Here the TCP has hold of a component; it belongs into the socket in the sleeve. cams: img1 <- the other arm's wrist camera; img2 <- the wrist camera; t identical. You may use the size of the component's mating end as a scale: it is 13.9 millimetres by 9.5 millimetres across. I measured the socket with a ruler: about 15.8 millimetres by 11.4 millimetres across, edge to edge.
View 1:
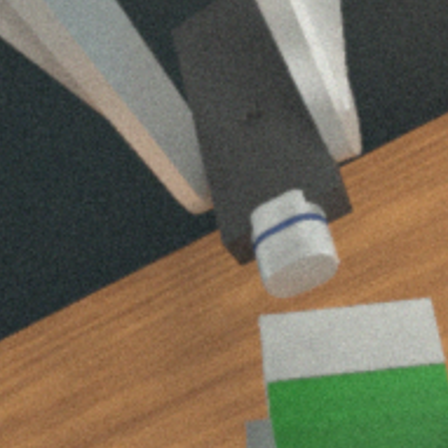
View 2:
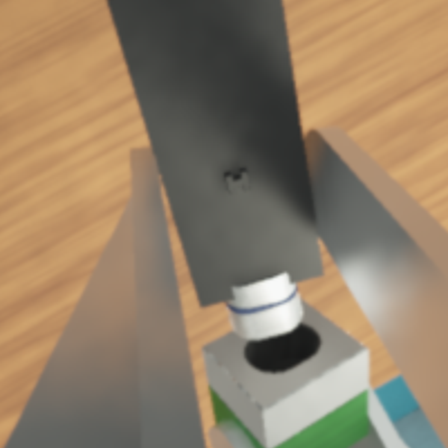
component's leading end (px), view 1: [301, 276]
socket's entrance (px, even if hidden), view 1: [339, 343]
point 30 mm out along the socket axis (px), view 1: [315, 204]
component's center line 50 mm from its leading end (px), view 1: [243, 72]
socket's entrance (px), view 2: [282, 346]
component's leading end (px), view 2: [266, 319]
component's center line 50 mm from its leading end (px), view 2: [212, 83]
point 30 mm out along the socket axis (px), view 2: [271, 226]
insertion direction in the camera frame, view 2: [0.15, 0.86, 0.49]
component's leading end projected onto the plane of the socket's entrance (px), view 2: [271, 365]
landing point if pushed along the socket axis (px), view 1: [310, 337]
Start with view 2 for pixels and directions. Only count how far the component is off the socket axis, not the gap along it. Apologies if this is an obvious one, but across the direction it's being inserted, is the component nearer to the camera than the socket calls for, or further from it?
nearer
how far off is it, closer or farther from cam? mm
closer, 5.2 mm
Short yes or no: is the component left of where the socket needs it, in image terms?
Yes
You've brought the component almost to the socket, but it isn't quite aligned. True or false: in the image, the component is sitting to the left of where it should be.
True
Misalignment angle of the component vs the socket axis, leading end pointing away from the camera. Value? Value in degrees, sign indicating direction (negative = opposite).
4
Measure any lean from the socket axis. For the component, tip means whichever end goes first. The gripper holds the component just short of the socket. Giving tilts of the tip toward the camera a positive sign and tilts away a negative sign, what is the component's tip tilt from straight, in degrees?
-4°
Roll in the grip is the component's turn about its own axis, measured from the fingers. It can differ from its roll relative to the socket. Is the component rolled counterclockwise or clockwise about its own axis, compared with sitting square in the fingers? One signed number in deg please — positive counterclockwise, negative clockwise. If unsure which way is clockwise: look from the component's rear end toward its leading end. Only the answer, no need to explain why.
0
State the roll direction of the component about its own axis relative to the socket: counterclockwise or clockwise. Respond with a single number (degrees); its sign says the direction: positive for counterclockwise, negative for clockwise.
-24
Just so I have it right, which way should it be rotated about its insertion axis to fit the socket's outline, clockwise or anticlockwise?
Anticlockwise
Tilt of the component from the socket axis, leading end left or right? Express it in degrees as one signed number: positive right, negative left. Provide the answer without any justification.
5
